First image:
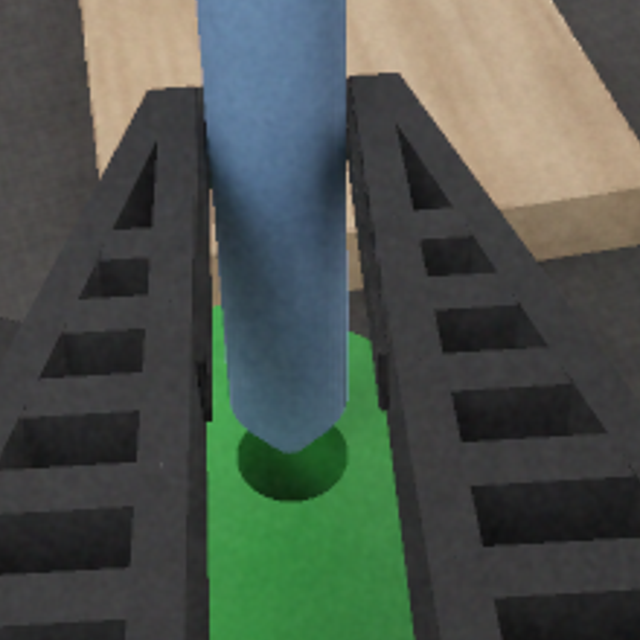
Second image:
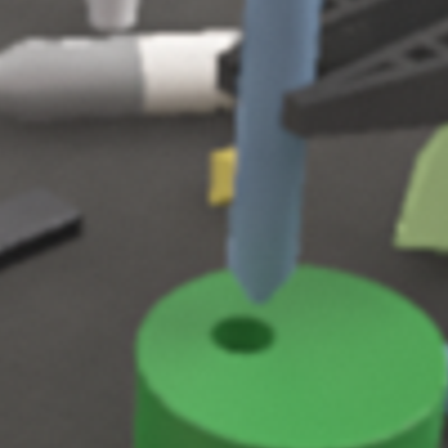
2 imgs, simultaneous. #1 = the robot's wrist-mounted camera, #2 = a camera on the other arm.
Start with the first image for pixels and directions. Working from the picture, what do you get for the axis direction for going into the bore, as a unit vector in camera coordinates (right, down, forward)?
[0.07, 0.81, 0.58]
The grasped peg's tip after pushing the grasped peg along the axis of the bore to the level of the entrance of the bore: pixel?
(293, 479)
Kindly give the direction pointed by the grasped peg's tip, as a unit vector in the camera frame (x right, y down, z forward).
[0.05, 0.79, 0.61]
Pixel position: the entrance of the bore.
(292, 454)
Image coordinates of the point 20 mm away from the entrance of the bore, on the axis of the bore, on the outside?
(283, 336)
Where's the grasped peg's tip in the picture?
(290, 438)
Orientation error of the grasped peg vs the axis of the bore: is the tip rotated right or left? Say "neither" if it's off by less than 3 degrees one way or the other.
neither
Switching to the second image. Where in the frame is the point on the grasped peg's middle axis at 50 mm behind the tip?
(278, 59)
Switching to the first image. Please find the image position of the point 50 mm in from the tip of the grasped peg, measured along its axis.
(274, 89)
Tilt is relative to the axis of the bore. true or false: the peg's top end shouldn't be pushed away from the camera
false
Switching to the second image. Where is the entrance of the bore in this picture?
(242, 335)
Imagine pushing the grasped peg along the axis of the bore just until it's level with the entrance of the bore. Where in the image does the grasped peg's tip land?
(256, 329)
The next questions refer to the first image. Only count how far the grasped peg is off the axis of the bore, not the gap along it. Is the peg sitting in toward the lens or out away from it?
in
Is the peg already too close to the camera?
Yes
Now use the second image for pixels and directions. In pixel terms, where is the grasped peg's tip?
(258, 298)
